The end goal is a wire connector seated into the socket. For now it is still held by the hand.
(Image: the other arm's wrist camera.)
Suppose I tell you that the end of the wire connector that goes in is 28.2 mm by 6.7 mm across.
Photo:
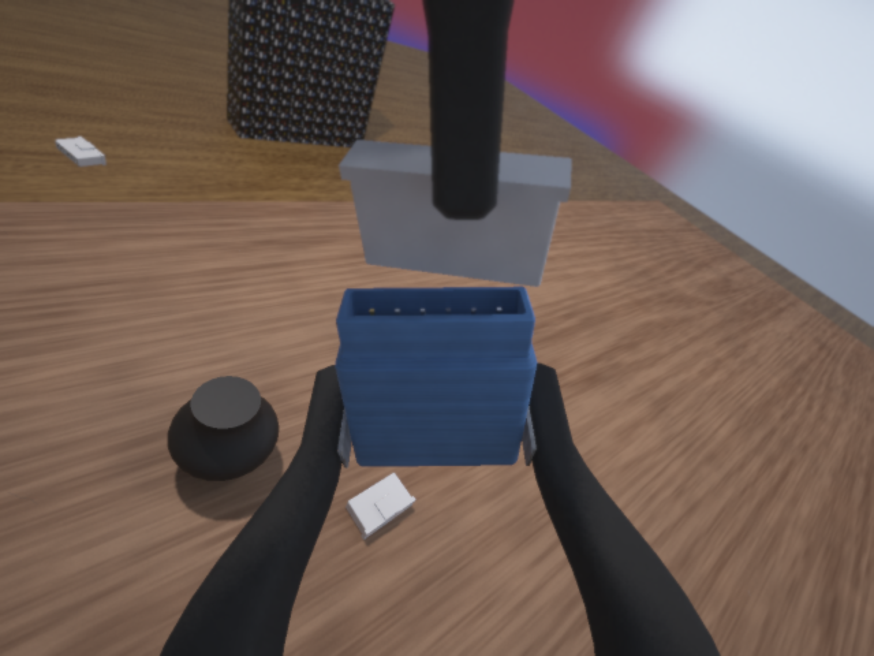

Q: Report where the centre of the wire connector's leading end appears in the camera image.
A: [453, 262]
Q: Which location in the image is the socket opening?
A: [435, 302]
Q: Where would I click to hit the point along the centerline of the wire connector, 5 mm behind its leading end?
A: [453, 238]
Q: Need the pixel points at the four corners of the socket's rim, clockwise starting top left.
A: [351, 291], [519, 289], [527, 314], [344, 316]
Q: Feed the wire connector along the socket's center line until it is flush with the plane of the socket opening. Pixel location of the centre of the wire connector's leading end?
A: [452, 287]
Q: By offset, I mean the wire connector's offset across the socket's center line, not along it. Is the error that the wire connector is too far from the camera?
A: Yes
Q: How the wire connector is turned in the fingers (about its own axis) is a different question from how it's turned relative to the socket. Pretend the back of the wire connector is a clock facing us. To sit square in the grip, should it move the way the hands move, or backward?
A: It should move backward, 6°.
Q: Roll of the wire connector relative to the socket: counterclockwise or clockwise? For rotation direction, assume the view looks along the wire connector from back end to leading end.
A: clockwise
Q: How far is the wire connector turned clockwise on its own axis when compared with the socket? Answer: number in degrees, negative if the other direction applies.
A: 13
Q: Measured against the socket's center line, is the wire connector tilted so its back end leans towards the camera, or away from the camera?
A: towards
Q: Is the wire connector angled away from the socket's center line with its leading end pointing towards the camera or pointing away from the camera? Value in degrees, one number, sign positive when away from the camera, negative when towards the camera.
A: 11
